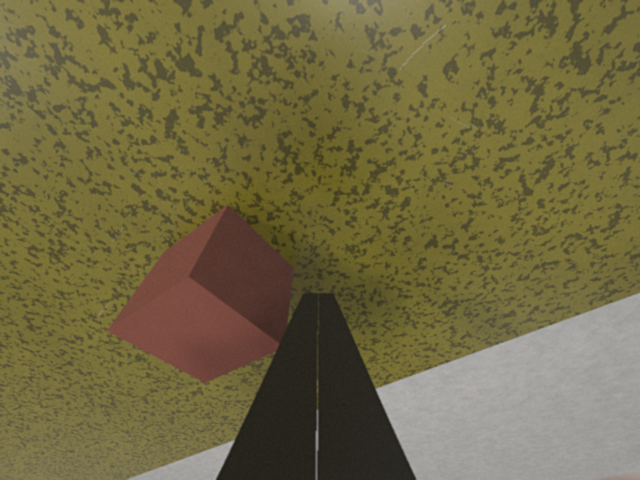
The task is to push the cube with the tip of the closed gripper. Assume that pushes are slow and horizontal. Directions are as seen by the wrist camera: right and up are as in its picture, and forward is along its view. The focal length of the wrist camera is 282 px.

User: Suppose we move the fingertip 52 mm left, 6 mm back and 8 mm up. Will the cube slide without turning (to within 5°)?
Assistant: No

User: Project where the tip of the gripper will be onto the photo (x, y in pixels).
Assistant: (173, 277)

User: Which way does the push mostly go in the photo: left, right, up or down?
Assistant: left

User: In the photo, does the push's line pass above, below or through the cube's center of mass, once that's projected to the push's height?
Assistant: Above it

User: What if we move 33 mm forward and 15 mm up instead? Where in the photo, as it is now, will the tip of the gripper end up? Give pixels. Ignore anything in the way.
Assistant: (318, 253)

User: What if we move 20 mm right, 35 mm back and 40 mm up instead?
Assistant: (397, 168)

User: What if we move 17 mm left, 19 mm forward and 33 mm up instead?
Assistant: (280, 213)

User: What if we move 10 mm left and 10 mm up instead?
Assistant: (292, 270)
